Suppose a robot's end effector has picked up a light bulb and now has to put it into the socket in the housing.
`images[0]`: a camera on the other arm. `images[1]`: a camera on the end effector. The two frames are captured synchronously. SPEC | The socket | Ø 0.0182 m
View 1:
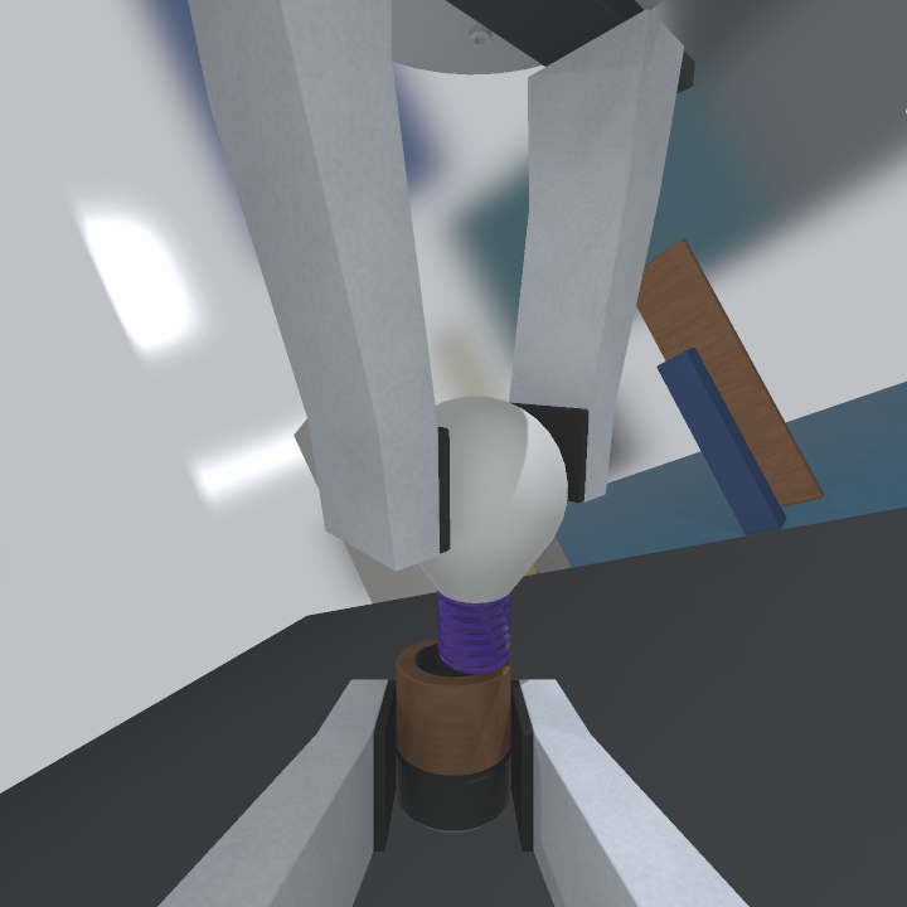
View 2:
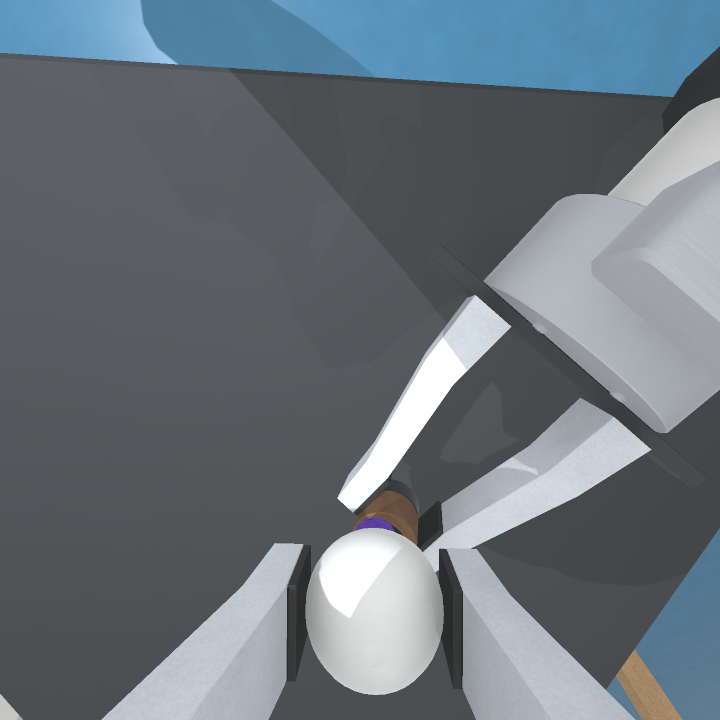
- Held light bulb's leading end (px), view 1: (474, 651)
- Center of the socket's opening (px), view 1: (453, 658)
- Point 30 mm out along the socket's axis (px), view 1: (453, 528)
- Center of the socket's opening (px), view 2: (383, 544)
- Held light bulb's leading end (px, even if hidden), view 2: (374, 537)
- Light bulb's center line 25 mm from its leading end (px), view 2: (374, 574)
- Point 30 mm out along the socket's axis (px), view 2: (371, 603)
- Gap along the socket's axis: 1.7 mm
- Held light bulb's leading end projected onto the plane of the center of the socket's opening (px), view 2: (375, 534)
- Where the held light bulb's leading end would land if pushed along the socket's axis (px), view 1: (474, 659)
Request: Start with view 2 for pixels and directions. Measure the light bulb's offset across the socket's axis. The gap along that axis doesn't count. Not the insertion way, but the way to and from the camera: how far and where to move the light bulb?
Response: 2.9 mm farther from the camera
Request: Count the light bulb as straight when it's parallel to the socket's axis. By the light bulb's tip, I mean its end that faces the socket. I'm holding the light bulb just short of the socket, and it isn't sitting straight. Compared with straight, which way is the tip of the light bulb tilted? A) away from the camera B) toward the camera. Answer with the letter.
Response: A
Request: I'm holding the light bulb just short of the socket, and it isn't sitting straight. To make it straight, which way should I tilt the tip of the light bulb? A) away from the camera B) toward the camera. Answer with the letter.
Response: B
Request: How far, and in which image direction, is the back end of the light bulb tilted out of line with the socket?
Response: 6.2° to the right
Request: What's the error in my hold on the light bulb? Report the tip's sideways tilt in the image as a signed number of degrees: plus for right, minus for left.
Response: -6.2°
